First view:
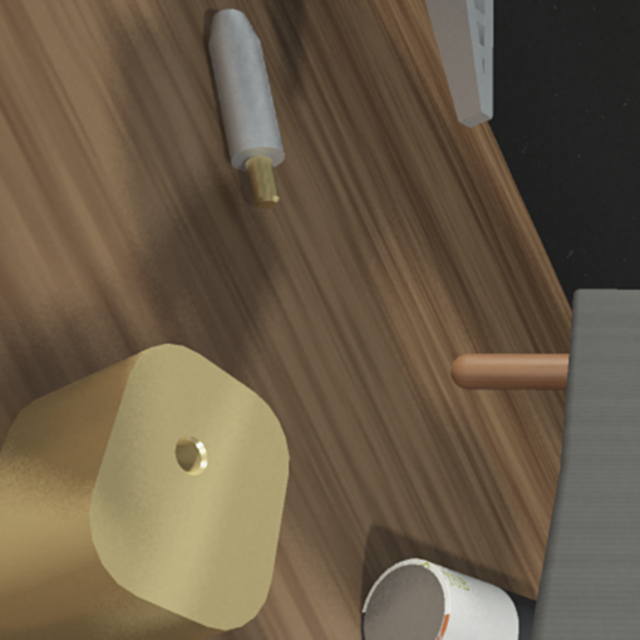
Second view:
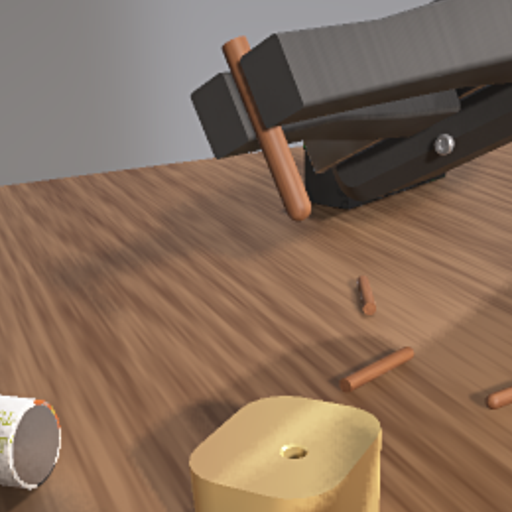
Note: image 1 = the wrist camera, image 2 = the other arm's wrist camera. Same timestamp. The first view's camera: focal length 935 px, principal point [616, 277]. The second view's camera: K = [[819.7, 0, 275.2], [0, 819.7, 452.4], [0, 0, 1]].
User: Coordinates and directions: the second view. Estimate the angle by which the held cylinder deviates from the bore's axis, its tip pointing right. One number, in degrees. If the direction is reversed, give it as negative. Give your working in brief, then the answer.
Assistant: Tip at [303, 220]
30 mm back along its center line: [234, 45]
If it were straight, that would be at [297, 22]
The difference has a component of 64.8 px left
At about 6.31 px/mm, that's 64.8 / 6.31 = 10.3 mm
Its back end leans asin(10.3 / 30) = 20° that way, so its tip points right
Answer: 20
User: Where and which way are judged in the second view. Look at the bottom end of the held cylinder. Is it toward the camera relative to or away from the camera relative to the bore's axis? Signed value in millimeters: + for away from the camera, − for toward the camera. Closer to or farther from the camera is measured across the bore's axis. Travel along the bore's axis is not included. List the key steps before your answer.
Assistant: The second view: tip at [303, 220], bore at [294, 451]
The first view: tip at [451, 371], bore at [191, 455]
Let g be the gap along the axis, d the offset away from the second view's camera, and s the offset to the right in the second view
s ≈ 3.1 mm
In the second view it looks 39.5 mm out along the axis: 0.86 g + 0.51 d - 0.01 s = 39.5
In the first view it looks 2.4 mm across the axis (down is positive): 0.96 d - 0.3 s = 2.4
Solving: g = 43.9 mm, d = 3.5 mm
Answer: 3.5
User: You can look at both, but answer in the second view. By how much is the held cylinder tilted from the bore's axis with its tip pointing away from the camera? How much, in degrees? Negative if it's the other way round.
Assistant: -18
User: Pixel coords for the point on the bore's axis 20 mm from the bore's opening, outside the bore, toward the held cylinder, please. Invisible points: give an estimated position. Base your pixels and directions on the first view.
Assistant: [306, 408]
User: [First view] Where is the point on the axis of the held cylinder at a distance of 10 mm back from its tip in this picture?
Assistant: [532, 371]
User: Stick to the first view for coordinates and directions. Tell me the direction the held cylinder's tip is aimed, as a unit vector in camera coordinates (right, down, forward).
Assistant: [-1.00, 0.00, 0.01]
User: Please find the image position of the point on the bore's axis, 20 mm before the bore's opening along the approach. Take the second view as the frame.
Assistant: [290, 357]
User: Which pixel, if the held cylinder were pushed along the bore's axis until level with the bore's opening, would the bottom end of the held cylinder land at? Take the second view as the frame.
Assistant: [309, 441]
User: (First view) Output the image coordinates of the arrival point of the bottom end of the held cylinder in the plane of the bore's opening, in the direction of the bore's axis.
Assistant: [177, 479]
